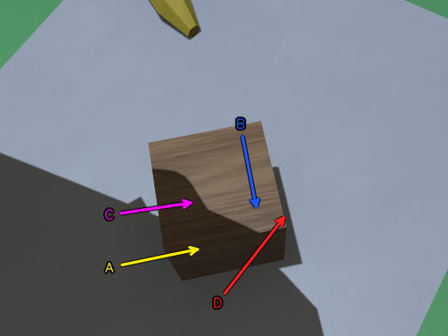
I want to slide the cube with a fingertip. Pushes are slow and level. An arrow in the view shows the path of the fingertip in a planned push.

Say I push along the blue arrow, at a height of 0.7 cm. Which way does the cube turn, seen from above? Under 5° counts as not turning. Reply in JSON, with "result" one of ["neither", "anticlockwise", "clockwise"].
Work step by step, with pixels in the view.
The push goes from (242, 136) to (256, 206).
In the view, it goes mostly down.
The center of mass is at (219, 204). Projected to the push's height, it's at (223, 218).
The push's line passes right of the center of mass.
Pushing down, right of the center of mass, turns it clockwise.
Answer: {"result": "clockwise"}
